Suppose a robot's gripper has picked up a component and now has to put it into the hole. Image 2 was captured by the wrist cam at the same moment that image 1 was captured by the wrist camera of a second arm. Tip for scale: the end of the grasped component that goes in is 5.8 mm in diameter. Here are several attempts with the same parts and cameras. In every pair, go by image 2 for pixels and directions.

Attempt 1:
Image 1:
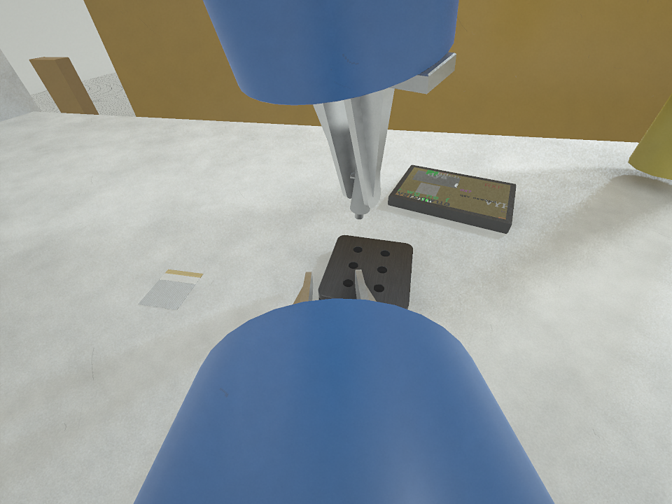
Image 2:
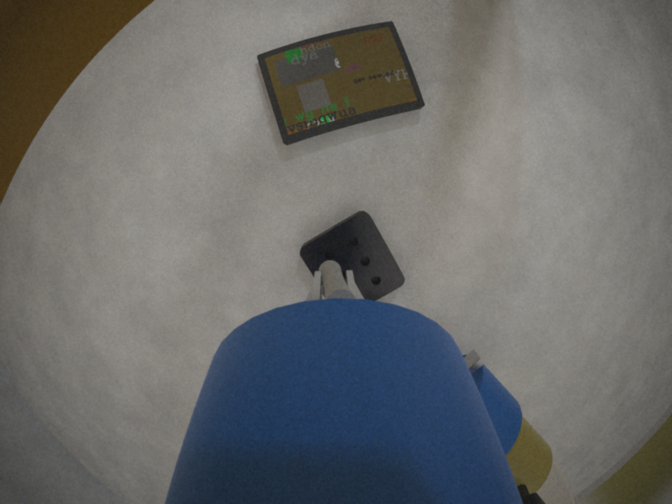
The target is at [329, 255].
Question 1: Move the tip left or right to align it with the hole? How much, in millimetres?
0 mm
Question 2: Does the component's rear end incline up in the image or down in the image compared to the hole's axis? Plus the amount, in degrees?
0 deg
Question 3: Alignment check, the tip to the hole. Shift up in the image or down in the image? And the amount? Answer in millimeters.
0 mm
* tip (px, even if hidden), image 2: [328, 267]
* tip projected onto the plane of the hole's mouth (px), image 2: [329, 256]
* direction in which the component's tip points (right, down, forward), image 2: [-0.12, -0.23, 0.96]

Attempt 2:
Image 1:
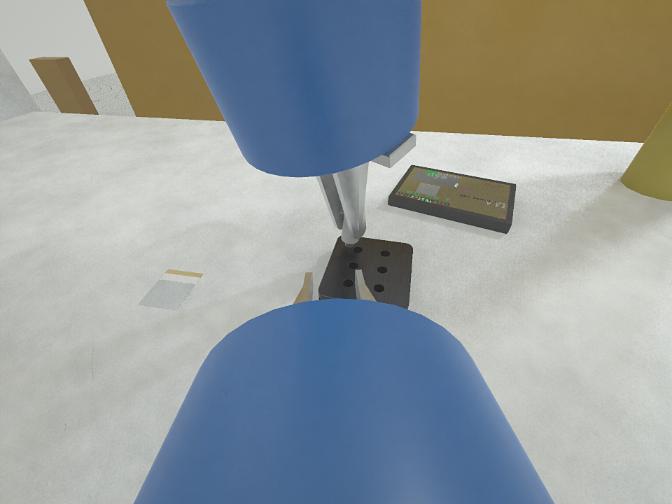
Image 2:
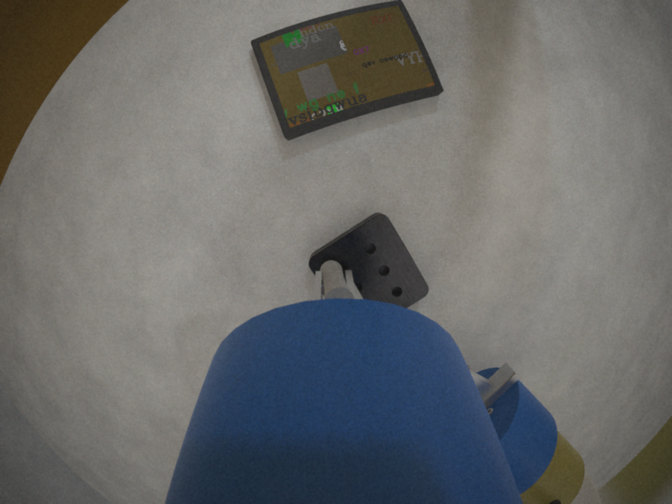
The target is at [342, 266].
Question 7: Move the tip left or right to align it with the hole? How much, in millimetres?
7 mm right
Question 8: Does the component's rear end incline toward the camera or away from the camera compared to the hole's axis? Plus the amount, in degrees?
0 deg
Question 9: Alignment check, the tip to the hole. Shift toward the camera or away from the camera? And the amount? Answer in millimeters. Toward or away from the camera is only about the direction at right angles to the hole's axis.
1 mm toward
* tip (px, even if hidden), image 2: [330, 268]
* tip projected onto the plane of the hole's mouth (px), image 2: [330, 267]
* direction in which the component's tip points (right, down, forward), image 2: [-0.09, -0.21, 0.97]

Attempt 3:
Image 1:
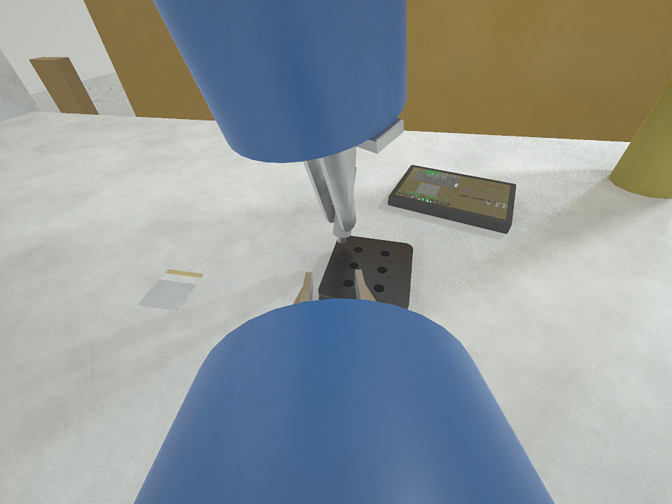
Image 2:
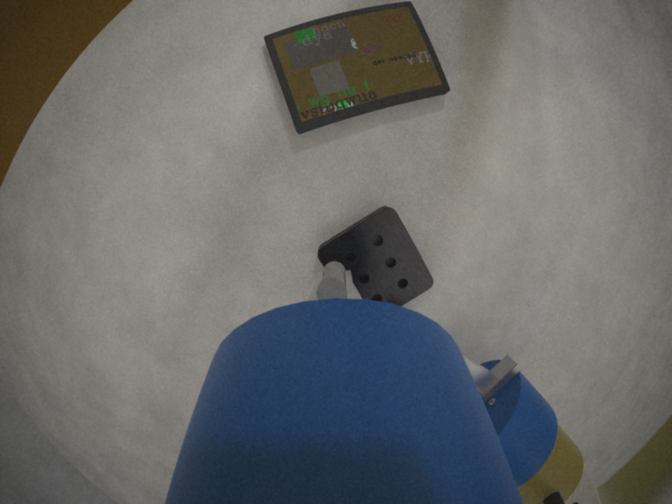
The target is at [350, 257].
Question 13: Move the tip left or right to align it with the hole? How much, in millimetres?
11 mm right
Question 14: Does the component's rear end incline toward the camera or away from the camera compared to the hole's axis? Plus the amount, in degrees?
7 deg toward
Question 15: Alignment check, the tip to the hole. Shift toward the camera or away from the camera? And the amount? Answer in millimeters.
5 mm toward
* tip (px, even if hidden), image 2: [334, 270]
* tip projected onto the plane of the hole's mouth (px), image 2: [334, 267]
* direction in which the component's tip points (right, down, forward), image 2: [0.02, -0.11, 0.99]

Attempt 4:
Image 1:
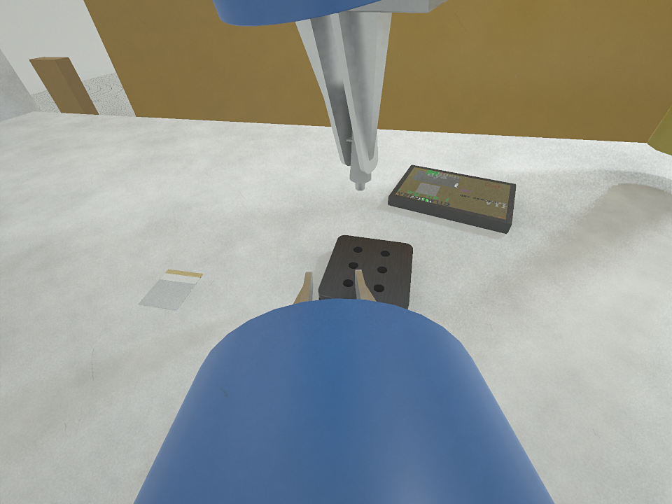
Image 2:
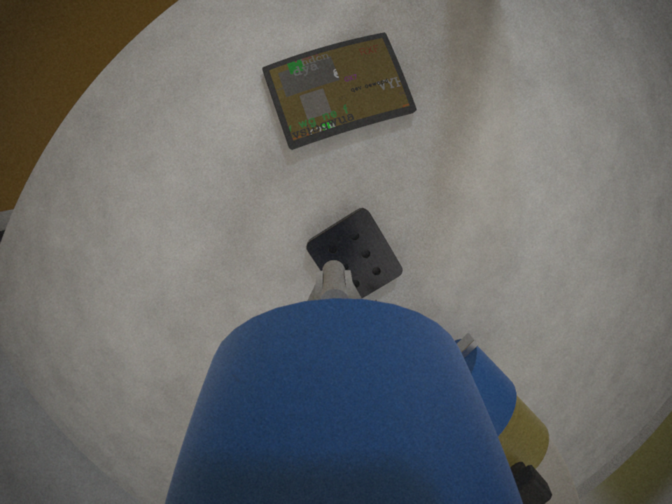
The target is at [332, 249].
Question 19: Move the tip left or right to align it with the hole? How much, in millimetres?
0 mm
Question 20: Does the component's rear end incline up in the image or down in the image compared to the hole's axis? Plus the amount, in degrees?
0 deg
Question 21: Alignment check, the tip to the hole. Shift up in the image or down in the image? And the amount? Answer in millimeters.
0 mm
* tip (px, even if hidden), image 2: [333, 267]
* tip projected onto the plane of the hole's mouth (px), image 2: [332, 249]
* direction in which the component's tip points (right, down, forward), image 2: [-0.02, -0.23, 0.97]

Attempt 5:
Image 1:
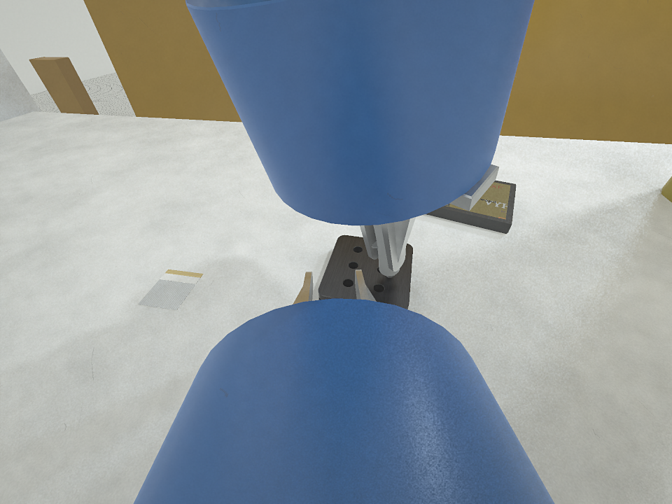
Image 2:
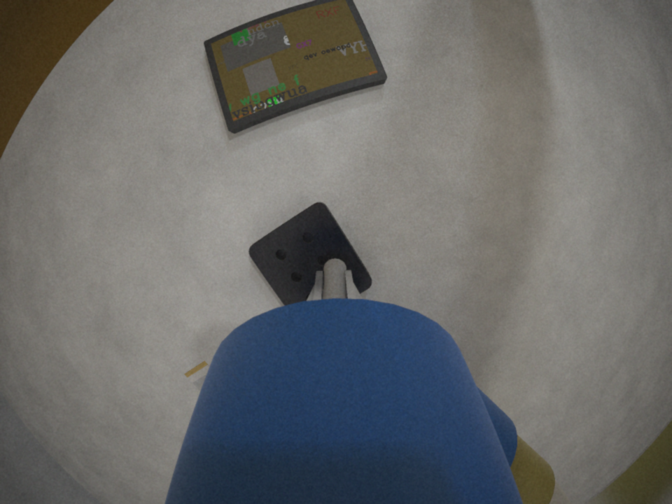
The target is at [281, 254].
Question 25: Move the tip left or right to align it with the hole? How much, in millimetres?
32 mm left
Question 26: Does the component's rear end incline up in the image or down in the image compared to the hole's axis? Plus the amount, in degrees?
13 deg down
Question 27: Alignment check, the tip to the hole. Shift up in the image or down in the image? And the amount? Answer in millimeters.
5 mm up
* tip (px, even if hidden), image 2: [335, 263]
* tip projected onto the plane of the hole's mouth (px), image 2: [335, 262]
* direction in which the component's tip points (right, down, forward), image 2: [0.01, -0.42, 0.91]
